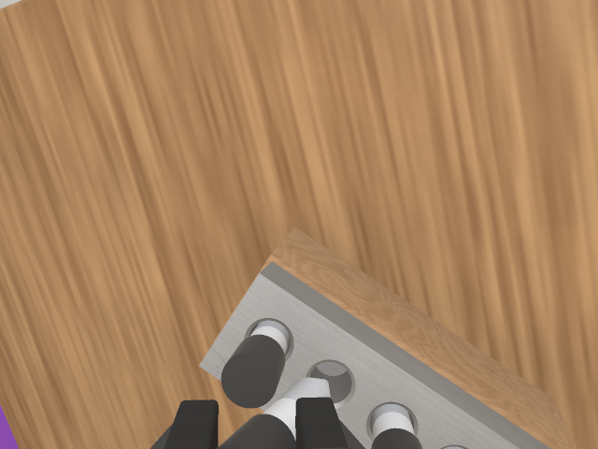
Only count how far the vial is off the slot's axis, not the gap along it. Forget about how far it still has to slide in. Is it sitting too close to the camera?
Yes
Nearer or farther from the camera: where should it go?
farther
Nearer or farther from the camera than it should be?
nearer
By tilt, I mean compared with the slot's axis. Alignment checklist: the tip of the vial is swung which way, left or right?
right
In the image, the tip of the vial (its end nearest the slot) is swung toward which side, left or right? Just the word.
right
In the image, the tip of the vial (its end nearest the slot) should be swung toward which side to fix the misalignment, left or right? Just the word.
left
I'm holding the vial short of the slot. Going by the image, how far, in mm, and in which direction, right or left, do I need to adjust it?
1.8 mm, right
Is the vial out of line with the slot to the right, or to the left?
left
